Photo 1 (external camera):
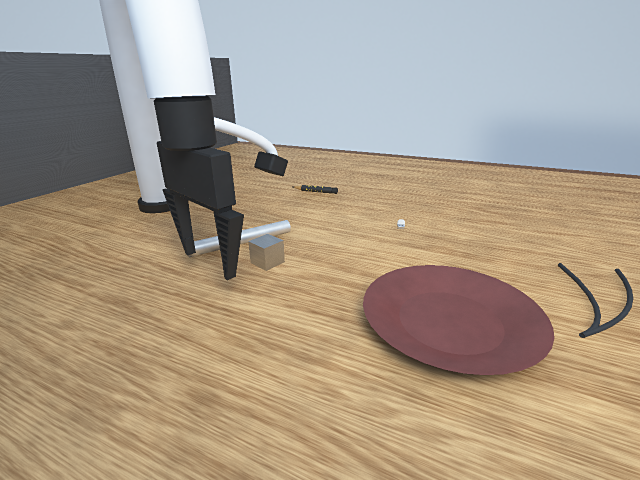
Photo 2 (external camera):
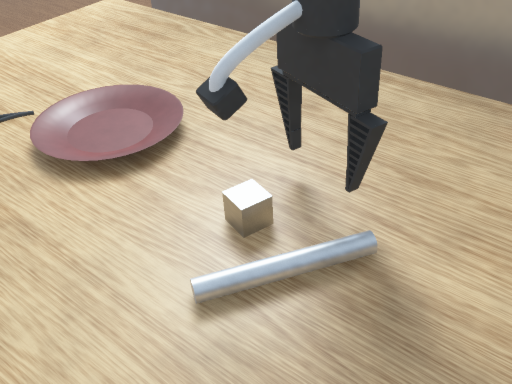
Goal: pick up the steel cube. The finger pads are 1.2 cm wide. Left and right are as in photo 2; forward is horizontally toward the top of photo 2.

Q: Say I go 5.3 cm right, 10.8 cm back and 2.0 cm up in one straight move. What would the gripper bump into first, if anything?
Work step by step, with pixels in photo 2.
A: Path of the gripper's tip: [322, 167] to [392, 214]
Height above the table: 3.3 cm to 5.3 cm
Nothing is in the way.
Answer: Nothing
